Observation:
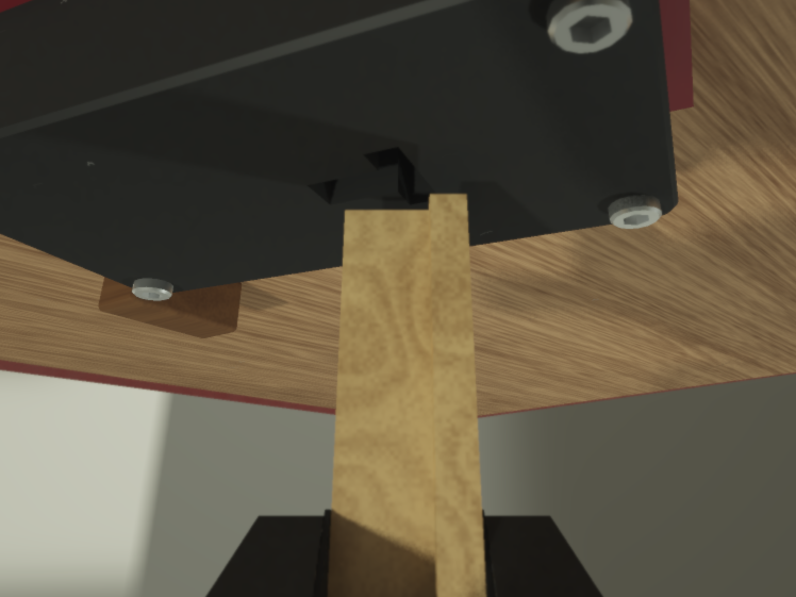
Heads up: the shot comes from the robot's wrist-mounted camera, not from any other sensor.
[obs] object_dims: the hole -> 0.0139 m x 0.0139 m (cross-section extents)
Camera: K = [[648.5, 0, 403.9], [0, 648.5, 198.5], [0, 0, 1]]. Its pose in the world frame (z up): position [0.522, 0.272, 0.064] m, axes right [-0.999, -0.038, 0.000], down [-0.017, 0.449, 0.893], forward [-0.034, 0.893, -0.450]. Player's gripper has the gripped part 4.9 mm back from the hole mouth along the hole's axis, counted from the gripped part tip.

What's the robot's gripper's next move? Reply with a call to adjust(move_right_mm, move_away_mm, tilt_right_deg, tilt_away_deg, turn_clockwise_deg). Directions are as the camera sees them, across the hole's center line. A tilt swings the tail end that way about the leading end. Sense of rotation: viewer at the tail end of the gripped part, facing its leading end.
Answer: adjust(-4.4, 0.5, 0, 0, -23)
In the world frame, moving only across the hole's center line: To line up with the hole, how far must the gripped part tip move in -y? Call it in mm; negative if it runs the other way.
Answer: -0.6
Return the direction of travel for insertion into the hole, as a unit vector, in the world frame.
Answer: [0.00, 0.00, -1.00]
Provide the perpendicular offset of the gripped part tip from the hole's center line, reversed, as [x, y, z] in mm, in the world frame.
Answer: [4.4, 0.6, 0.0]
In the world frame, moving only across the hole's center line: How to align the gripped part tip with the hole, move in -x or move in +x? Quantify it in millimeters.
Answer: +x, 4.4 mm
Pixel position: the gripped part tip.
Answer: (404, 220)
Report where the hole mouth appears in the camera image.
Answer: (368, 185)
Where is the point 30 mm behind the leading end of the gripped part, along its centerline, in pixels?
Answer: (404, 500)
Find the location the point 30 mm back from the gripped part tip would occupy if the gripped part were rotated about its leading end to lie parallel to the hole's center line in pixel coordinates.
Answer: (404, 500)
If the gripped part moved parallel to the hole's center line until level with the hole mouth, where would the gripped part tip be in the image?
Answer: (404, 183)
